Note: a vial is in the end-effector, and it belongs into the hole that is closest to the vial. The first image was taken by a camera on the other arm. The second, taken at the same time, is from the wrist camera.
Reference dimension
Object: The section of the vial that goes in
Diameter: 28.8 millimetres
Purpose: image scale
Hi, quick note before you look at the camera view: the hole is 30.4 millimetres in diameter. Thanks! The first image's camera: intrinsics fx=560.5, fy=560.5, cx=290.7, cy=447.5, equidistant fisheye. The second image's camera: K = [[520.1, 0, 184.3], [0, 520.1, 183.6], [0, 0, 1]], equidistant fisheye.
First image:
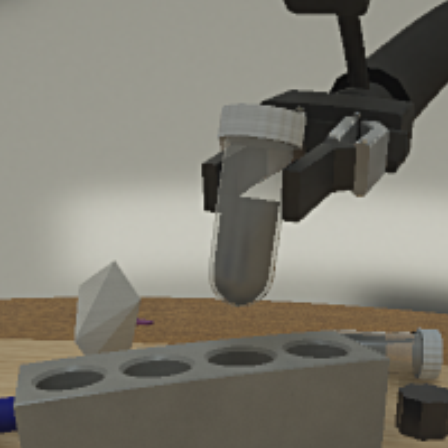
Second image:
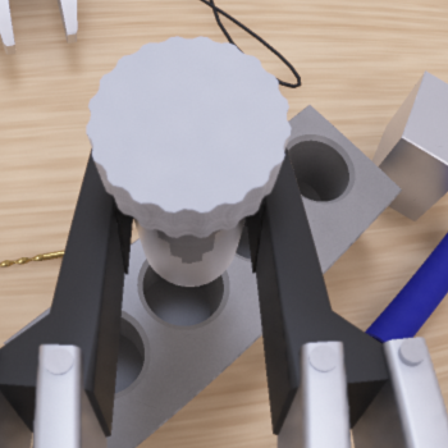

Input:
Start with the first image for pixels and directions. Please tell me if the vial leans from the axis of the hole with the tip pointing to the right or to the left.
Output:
left
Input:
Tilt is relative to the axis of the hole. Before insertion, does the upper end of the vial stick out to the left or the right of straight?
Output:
right
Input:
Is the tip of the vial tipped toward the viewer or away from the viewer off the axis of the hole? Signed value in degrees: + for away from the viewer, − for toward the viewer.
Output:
-2
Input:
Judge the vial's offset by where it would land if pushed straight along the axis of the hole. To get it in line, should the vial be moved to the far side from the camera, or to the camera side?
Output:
To the far side from the camera, 3.8 mm.
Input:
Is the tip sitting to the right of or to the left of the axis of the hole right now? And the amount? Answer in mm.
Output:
left, 1.4 mm
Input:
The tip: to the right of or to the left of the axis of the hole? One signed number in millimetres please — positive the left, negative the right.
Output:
1.4
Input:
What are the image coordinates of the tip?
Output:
(237,305)
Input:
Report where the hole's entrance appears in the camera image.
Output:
(240,355)
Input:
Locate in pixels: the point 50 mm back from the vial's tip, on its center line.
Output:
(252,193)
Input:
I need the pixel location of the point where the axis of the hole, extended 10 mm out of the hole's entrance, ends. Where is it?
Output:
(240,334)
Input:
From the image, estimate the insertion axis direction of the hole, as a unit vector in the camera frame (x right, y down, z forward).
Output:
[-0.02, 0.90, 0.43]
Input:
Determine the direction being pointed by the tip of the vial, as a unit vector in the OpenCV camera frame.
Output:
[-0.14, 0.91, 0.39]
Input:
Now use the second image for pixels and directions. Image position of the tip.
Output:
(190,251)
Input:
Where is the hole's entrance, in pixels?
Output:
(184,284)
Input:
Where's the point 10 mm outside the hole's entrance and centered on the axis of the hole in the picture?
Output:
(186,276)
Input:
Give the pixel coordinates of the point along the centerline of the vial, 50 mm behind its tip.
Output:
(189,194)
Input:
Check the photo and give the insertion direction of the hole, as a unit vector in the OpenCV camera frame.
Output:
[-0.09, 0.46, 0.88]
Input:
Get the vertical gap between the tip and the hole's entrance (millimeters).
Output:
24.3 mm
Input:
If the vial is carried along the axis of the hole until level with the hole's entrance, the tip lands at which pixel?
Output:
(183,274)
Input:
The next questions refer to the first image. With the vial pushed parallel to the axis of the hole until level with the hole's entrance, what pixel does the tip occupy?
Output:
(237,358)
